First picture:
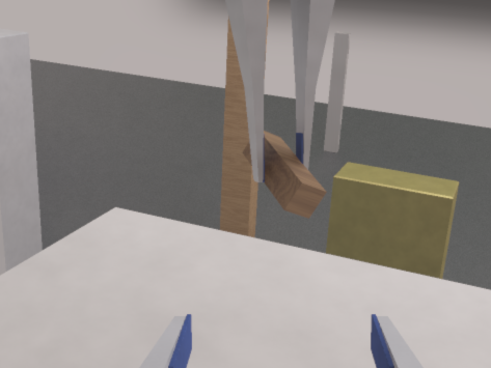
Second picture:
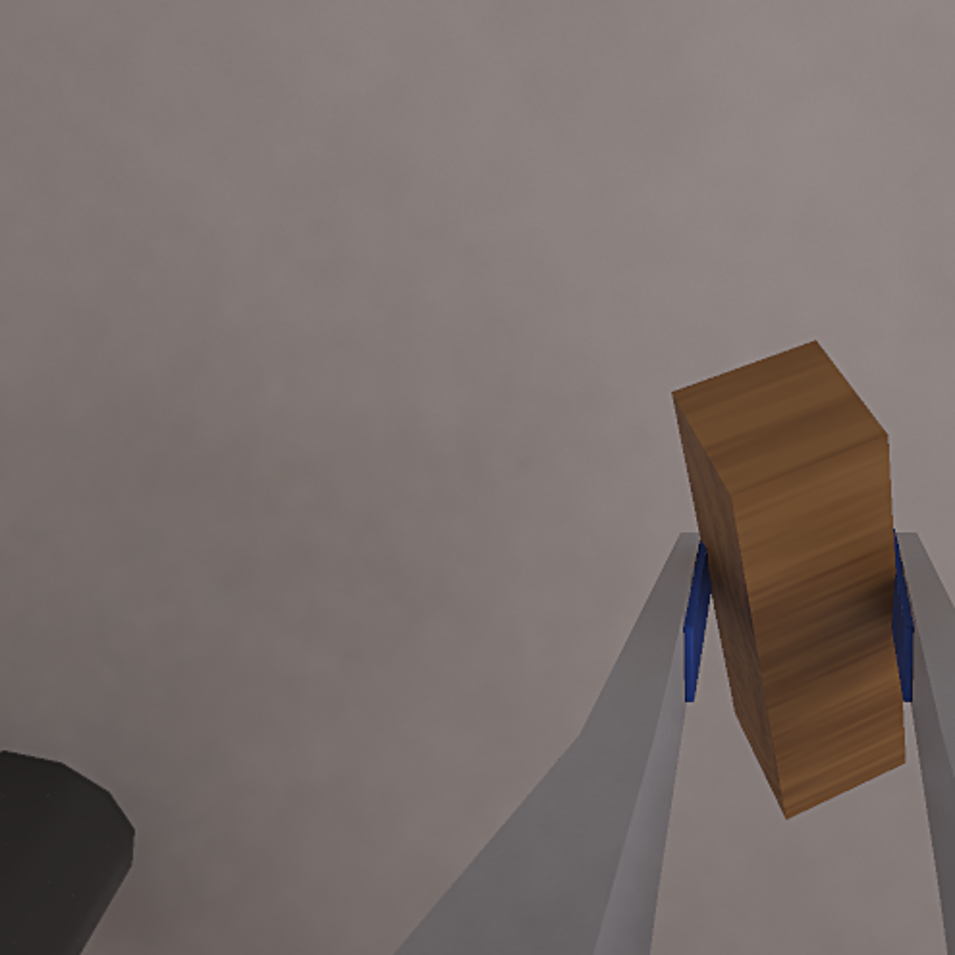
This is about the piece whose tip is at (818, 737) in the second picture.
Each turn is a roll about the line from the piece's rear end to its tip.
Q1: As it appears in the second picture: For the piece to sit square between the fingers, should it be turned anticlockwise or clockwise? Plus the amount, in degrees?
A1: clockwise, 25°

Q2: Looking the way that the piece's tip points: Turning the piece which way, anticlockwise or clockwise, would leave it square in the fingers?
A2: clockwise

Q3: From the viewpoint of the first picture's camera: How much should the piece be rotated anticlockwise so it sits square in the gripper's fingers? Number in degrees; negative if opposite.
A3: 25

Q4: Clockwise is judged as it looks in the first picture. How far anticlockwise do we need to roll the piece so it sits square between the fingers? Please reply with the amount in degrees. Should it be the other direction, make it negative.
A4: 25
